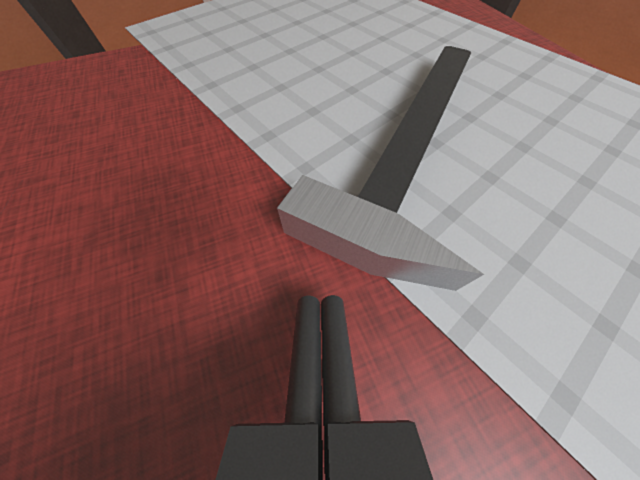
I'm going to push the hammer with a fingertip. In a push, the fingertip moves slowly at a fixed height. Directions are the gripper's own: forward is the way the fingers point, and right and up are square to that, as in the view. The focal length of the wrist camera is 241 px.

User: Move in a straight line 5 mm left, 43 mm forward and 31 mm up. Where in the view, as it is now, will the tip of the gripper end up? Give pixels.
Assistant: (309, 203)

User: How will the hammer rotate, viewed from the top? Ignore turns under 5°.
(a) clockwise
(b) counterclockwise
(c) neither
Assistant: a
